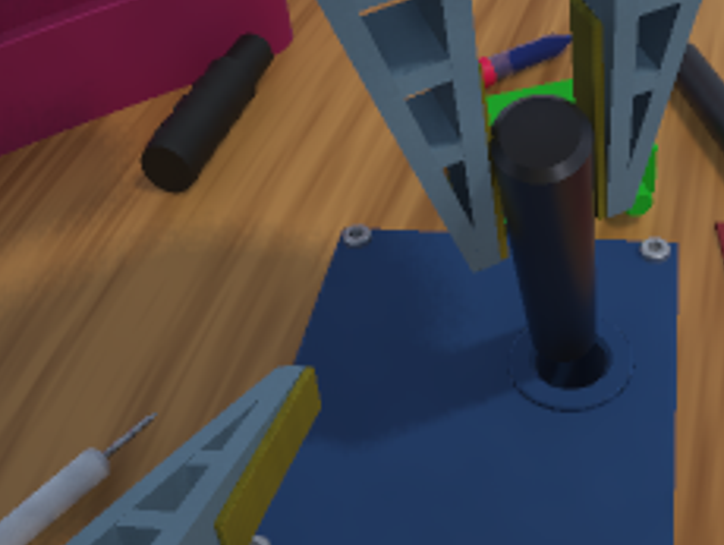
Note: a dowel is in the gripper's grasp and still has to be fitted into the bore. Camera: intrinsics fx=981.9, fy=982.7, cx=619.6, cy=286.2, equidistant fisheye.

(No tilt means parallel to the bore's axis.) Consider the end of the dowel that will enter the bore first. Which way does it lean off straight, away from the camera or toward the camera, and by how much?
Away from the camera, 24°
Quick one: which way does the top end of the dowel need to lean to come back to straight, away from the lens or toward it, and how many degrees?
Away from the lens, 24°
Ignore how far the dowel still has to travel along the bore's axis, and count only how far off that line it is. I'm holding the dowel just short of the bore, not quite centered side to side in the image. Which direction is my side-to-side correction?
Rightward.
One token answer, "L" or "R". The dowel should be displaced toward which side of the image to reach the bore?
R
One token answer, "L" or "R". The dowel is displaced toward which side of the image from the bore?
L
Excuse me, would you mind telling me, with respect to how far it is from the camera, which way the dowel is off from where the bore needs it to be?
Too far from the camera
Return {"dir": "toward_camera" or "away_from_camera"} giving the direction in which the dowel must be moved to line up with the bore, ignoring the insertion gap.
{"dir": "toward_camera"}
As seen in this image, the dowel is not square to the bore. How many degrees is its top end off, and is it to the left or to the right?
2 degrees, to the left
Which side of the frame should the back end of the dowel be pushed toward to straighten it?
Right
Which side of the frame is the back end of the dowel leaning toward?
Left
